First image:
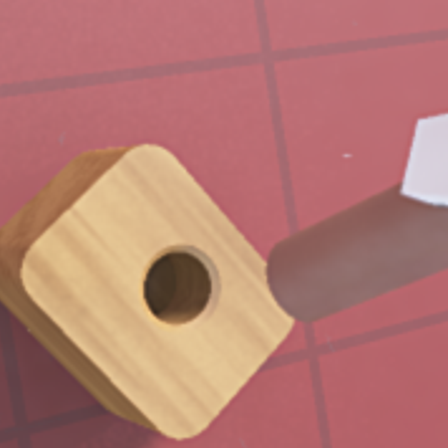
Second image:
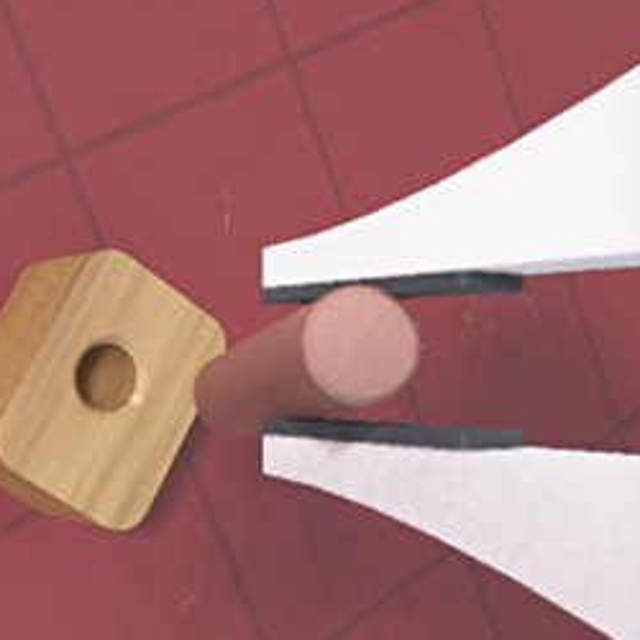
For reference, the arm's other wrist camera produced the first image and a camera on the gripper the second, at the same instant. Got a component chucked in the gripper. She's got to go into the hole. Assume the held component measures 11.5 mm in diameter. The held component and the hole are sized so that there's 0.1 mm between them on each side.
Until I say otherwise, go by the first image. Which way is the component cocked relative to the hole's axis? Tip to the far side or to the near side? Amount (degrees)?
9 degrees to the near side

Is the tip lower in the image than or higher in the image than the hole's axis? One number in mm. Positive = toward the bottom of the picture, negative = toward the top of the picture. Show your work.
Tip at [298, 280], hole at [180, 288]
Gap along the axis ≈ 41.2 mm
Pushed straight in, it lands at [175, 266]
Its miss has a component of 21.1 px toward the top of the picture
Scale that way ≈ 6.36 px/mm
Offset = 21.1 / 6.36 = 3.3 mm
Answer: -3.3

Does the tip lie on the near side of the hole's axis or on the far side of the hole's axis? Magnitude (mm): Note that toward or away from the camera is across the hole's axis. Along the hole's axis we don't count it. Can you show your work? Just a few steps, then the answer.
The first image: tip at [298, 280], hole at [180, 288]
The second image: tip at [233, 394], hole at [110, 377]
Let g be the gap along the axis, d the offset away from the first image's camera, and s the offset downward in the first image
s ≈ -3.3 mm
In the first image it looks 14.8 mm out along the axis: 0.39 g + 0.92 d + 0.02 s = 14.8
In the second image it looks 16.9 mm out along the axis: 0.47 g - 0.13 d + 0.87 s = 16.9
Solving: g = 41.7 mm, d = -1.5 mm
Answer: 1.5 mm to the near side

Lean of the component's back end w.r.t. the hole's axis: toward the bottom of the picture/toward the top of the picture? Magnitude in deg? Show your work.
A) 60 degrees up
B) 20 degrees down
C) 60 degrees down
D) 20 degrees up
Tip at [298, 280]
20 mm back along its center line: [401, 235]
If it were straight, that would be at [379, 289]
The difference has a component of 57.9 px toward the top of the picture
At about 8.53 px/mm, that's 57.9 / 8.53 = 6.8 mm
Its back end leans asin(6.8 / 20) = 20° that way, so its tip points toward the bottom of the picture
Answer: D
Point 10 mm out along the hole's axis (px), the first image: [206, 292]
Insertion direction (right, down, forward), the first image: [-0.52, 0.01, 0.86]
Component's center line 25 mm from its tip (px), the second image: [280, 376]
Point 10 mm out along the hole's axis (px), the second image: [140, 378]
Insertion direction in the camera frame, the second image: [-0.51, 0.00, 0.86]
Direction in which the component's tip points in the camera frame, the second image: [-0.16, 0.11, 0.98]
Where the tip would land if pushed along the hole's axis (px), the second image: [93, 388]

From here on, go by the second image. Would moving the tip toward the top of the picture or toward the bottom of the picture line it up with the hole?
Up
